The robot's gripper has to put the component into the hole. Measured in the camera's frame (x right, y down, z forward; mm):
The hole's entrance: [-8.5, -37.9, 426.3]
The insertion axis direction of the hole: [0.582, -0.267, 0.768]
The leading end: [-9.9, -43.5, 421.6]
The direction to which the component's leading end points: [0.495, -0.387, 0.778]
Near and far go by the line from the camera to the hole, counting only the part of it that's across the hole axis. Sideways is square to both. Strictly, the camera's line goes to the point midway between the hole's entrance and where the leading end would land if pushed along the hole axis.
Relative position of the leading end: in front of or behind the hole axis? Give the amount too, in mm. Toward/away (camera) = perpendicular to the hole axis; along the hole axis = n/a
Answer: In front, 3 mm
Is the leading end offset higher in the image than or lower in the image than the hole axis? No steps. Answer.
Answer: Higher
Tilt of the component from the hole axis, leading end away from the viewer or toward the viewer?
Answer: Away
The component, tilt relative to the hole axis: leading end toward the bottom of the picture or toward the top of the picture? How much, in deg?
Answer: Up, 8.0 degrees
